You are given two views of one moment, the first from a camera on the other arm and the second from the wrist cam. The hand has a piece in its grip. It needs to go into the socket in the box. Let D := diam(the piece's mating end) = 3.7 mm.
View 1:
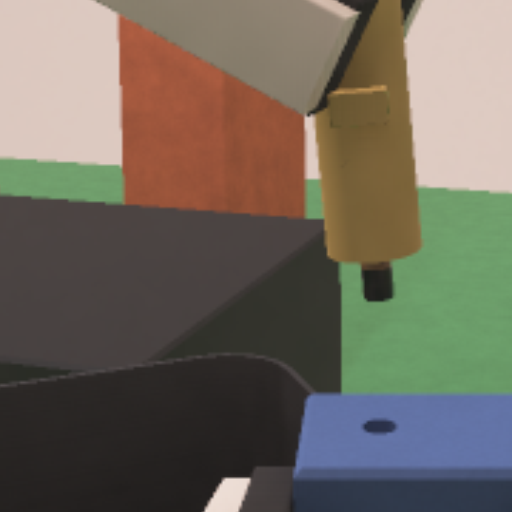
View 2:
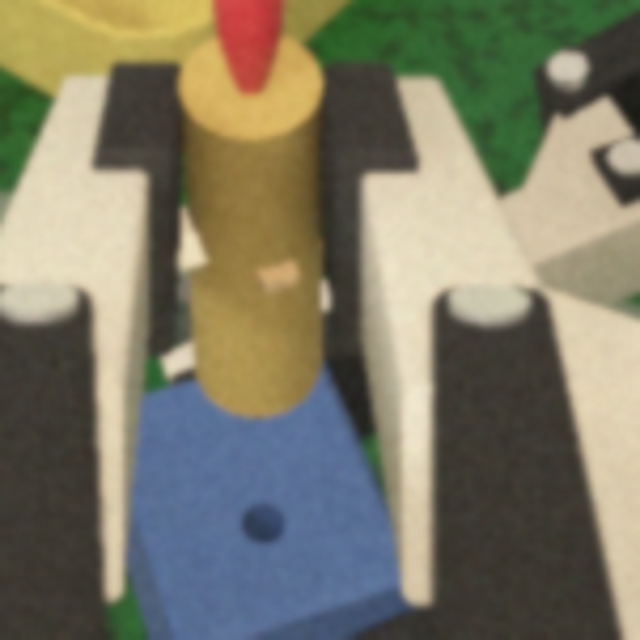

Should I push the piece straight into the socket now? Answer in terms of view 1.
No. Tilt the piece's back end 5 degrees right, pivoting on its leading end. Then slide it straight in.
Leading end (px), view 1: [379, 297]
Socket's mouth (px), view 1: [379, 426]
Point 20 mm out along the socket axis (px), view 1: [379, 266]
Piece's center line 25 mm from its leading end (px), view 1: [359, 89]
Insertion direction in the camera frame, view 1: [0.00, 0.99, 0.17]
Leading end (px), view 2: [258, 401]
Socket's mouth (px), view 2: [263, 523]
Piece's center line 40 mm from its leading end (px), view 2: [250, 86]
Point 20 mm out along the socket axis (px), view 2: [257, 371]
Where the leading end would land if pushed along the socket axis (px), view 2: [263, 523]
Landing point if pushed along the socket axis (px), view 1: [379, 426]
